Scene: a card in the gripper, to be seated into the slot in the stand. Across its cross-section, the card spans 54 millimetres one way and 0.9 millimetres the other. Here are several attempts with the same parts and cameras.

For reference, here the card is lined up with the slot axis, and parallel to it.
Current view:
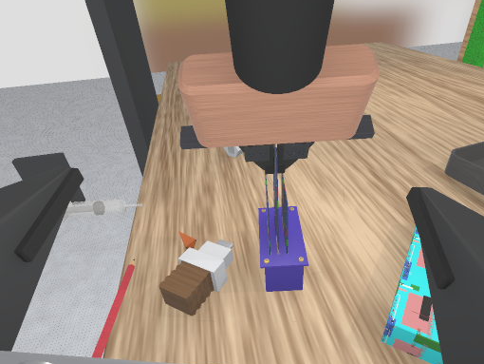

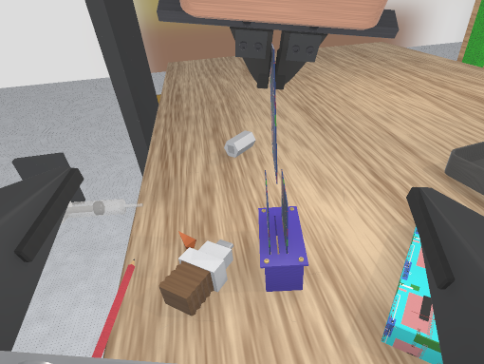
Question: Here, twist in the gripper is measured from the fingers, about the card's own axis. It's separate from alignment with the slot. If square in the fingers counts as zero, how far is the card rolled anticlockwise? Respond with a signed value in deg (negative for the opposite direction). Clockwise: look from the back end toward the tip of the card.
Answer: 0.0

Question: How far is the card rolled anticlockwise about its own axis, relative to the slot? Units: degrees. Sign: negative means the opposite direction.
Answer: 0.0

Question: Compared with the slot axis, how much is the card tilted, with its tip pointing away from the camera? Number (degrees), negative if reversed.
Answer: 0.0

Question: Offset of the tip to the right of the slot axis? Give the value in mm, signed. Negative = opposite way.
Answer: -0.1

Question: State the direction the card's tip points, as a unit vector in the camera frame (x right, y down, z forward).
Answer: [0.06, 0.80, 0.60]

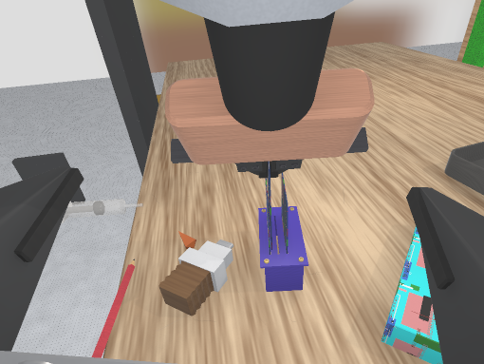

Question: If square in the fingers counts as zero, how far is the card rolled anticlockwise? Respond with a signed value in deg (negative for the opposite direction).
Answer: 0.0

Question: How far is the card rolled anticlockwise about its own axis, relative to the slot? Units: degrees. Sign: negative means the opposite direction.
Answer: 0.0

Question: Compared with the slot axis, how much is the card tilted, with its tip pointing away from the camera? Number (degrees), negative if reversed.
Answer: +8.0

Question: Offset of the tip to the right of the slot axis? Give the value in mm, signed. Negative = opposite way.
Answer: -5.6

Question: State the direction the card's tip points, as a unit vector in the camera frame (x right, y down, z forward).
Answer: [0.05, 0.70, 0.71]
